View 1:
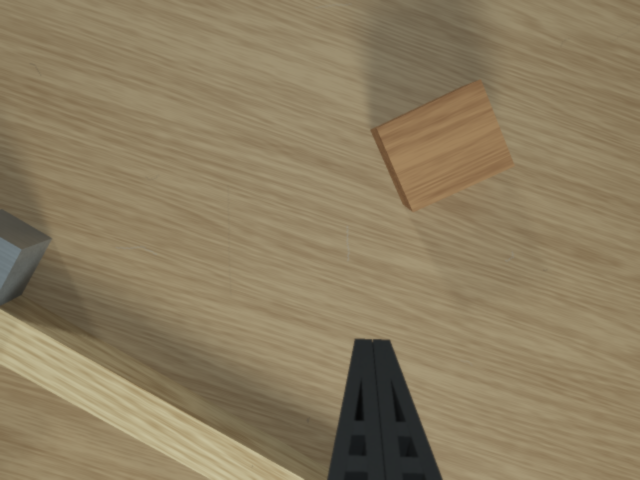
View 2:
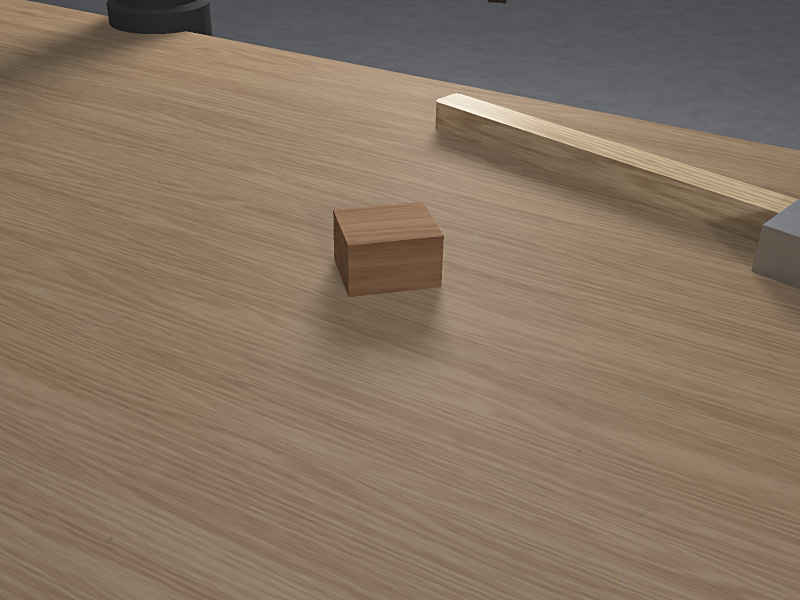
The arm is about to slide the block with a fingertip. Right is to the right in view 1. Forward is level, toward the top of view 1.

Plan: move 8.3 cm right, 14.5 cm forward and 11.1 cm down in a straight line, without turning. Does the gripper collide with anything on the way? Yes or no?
No
